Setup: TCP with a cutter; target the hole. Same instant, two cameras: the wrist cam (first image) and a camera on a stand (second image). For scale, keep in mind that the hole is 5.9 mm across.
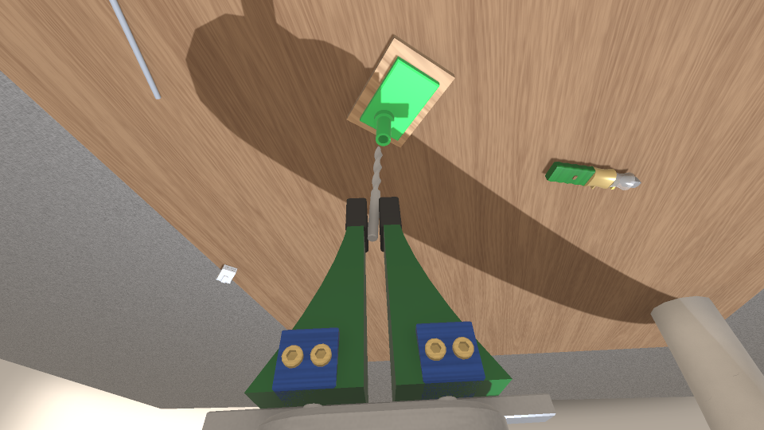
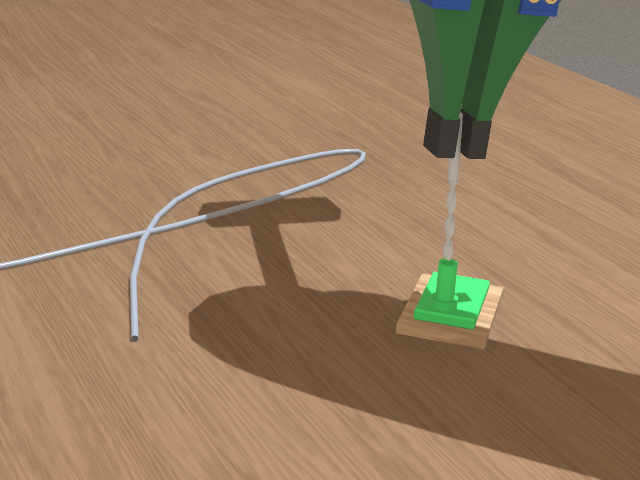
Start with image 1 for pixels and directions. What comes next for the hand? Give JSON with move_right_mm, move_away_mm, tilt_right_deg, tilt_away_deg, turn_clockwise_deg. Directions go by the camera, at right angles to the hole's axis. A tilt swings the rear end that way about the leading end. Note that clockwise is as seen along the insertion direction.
{"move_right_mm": 2.3, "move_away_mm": -4.4, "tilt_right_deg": 1, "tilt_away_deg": 3, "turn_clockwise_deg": 0}
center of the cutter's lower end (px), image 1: (379, 149)
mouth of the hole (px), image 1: (383, 139)
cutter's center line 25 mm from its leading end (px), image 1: (377, 174)
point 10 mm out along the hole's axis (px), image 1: (382, 149)
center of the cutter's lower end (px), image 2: (447, 258)
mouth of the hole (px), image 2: (448, 262)
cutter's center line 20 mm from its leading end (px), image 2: (450, 219)
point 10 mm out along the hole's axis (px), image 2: (450, 243)
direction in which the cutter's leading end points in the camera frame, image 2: [-0.02, 0.93, 0.36]
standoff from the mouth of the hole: 0.42 cm
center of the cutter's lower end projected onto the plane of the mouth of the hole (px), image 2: (446, 266)
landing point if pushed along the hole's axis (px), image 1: (379, 145)
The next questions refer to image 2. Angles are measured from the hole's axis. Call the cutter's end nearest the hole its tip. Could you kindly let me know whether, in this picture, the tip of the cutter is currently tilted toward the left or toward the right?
The tip is tilted toward the right.
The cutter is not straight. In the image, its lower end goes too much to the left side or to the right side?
right
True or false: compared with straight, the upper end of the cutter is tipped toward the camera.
False
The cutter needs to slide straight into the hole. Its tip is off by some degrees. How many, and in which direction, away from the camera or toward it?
3 degrees, toward the camera.
